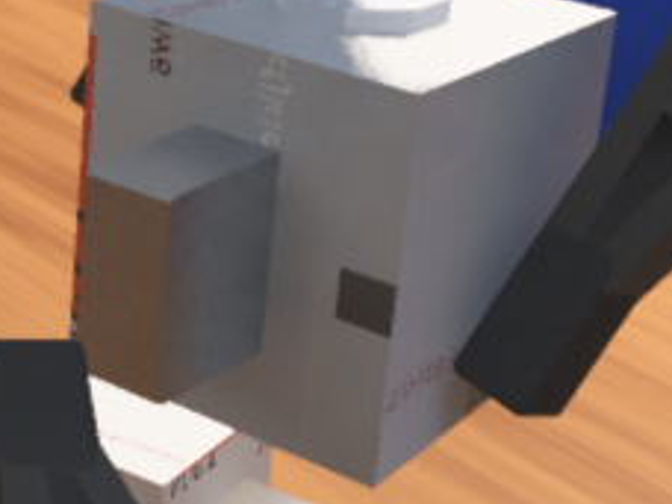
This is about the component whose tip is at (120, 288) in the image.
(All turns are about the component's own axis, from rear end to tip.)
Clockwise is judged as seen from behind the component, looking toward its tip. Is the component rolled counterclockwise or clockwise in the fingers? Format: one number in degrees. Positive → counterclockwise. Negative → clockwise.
-17
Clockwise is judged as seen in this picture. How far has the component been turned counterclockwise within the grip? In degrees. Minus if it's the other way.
17
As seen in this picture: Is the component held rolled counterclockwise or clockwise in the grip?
counterclockwise
